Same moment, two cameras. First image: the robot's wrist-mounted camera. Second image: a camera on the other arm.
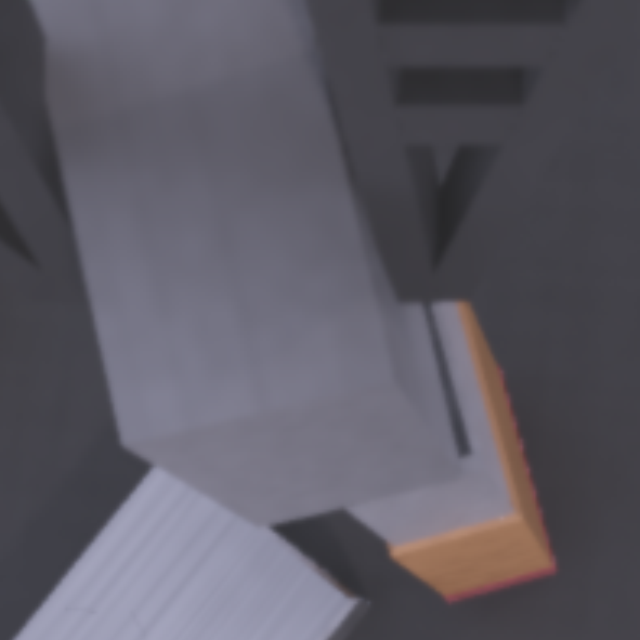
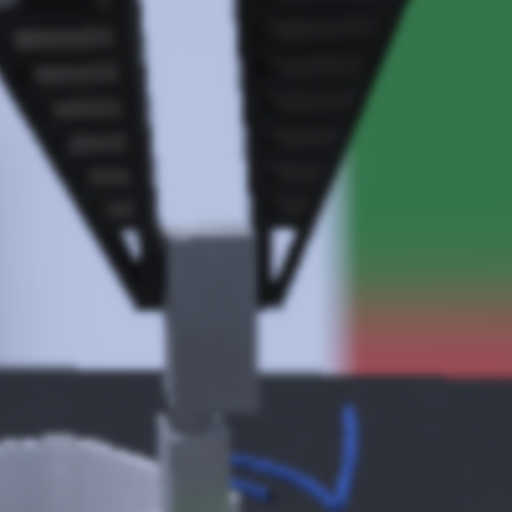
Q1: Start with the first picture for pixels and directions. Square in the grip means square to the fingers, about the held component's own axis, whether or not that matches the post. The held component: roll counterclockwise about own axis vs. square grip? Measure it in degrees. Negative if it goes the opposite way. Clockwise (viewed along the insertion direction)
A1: +14
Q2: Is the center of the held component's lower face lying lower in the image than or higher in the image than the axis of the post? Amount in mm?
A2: 0 mm
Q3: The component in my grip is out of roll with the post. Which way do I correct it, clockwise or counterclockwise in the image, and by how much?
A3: Counterclockwise, by 2°.
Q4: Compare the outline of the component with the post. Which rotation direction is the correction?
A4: Counterclockwise
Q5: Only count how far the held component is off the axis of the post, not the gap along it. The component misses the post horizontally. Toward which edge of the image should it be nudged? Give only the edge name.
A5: right
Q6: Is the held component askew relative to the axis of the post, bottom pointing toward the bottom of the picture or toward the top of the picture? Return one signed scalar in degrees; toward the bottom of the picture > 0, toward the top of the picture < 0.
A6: +1
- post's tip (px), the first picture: [377, 349]
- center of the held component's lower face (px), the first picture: [321, 331]
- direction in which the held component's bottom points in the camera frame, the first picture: [0.00, 0.08, 1.00]
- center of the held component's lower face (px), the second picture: [209, 400]
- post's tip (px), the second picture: [192, 423]
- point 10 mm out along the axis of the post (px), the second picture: [191, 368]
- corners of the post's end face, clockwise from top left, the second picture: [158, 414], [214, 411], [230, 434], [169, 437]
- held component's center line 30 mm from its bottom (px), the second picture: [205, 230]
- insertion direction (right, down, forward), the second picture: [0.03, 0.99, 0.12]
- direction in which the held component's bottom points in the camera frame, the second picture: [0.03, 0.99, 0.13]
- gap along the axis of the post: 4 mm
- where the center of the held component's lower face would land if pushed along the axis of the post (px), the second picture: [210, 424]
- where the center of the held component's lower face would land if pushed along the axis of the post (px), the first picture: [333, 346]
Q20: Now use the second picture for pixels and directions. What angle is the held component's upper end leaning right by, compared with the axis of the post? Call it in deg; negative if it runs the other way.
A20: 0
